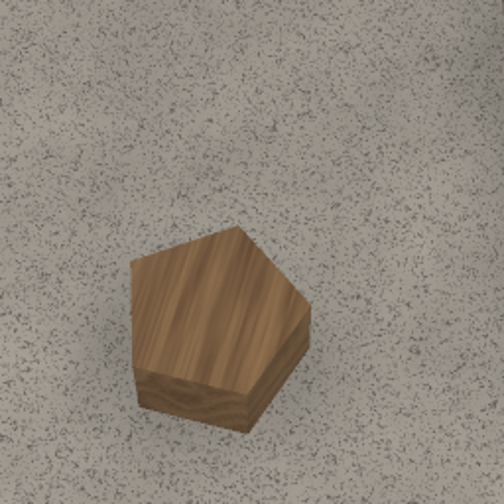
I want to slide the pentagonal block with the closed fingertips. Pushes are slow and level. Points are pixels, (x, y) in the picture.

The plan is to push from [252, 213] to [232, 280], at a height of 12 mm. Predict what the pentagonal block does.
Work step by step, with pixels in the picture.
In the picture, it goes mostly down.
The center of mass is at [213, 331]. Projected to the push's height, it's at [213, 339].
The push's line passes through the center of mass.
Pushing down, through the center of mass, slides it with almost no turn.
Answer: It slides along with almost no turn.
